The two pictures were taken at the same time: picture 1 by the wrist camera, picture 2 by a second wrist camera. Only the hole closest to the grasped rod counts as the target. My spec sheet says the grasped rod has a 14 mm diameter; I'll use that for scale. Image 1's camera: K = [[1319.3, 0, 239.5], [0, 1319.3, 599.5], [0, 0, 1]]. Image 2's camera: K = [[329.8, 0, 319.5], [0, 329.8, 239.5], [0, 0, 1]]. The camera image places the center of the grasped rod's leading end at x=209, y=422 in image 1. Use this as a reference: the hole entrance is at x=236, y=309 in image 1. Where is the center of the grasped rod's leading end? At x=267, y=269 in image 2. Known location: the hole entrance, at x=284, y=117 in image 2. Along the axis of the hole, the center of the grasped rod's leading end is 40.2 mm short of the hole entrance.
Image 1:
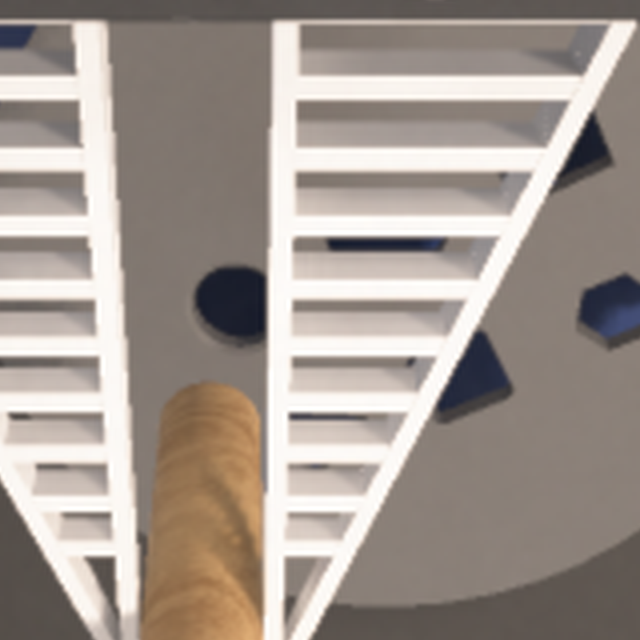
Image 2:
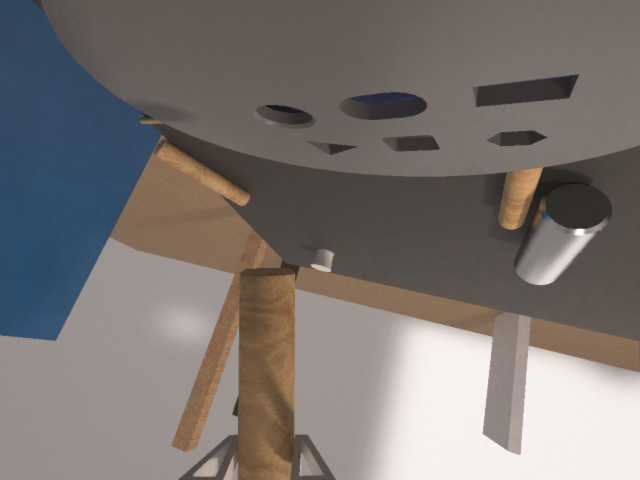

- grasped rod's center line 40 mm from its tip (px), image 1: x=203, y=603
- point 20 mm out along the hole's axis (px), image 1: x=223, y=373
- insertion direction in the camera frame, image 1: [0.10, -0.65, 0.75]
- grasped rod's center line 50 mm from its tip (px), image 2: x=266, y=469
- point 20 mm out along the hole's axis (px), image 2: x=276, y=192
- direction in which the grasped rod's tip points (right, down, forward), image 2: [0.00, -1.00, 0.02]
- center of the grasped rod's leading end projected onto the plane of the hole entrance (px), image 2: x=283, y=111
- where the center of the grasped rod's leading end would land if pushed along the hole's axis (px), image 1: x=238, y=285
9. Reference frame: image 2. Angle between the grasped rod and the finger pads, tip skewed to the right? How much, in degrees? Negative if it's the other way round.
0
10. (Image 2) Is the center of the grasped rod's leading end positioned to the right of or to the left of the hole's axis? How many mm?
left, 0.3 mm
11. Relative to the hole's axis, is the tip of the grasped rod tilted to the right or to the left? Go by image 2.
left
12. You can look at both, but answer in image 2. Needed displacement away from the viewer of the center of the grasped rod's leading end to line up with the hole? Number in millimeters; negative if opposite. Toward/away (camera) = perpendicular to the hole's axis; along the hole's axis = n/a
4.4
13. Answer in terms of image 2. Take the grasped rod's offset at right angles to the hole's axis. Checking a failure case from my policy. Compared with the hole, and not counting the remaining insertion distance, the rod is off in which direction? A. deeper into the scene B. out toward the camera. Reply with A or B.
B
